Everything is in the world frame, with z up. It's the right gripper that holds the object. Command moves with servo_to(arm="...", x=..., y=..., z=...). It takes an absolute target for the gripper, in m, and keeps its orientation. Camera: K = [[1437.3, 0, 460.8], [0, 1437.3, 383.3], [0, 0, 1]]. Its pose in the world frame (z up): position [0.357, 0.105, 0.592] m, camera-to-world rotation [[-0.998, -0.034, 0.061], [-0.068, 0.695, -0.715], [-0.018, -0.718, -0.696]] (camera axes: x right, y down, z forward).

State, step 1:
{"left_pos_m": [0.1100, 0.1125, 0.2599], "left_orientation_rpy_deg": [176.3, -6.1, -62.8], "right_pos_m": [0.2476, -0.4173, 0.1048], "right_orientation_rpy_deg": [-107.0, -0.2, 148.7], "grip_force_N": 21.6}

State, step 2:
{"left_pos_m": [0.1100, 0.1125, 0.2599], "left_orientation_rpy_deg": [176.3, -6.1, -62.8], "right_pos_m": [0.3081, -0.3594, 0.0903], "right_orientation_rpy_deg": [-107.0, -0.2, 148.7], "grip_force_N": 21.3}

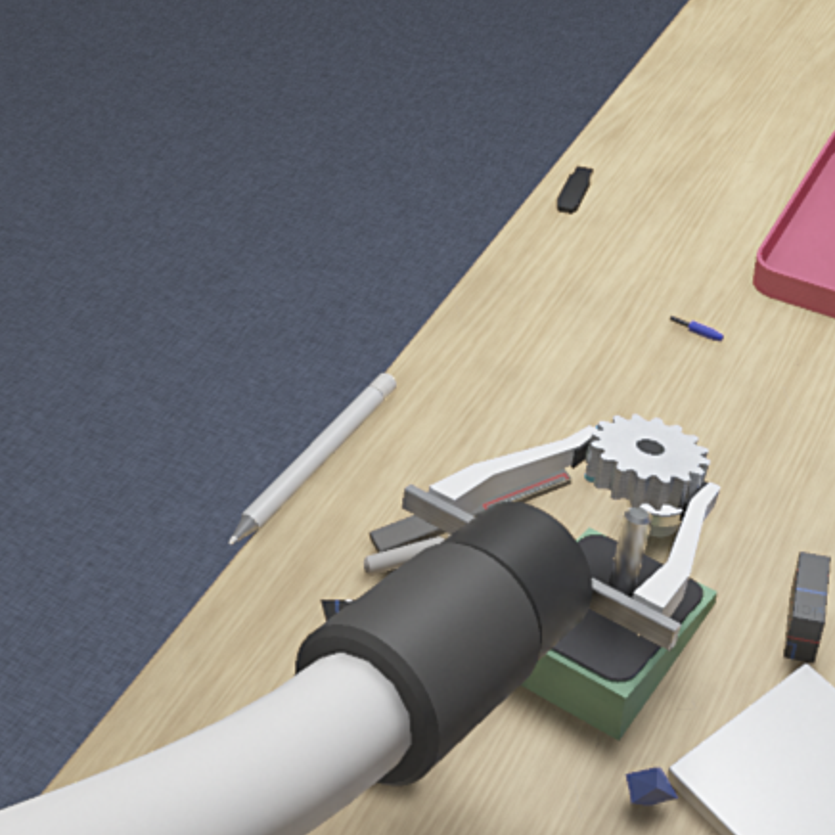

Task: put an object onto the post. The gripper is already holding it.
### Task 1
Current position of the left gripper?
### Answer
[0.1100, 0.1125, 0.2599]
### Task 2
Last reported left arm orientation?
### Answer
[176.3, -6.1, -62.8]
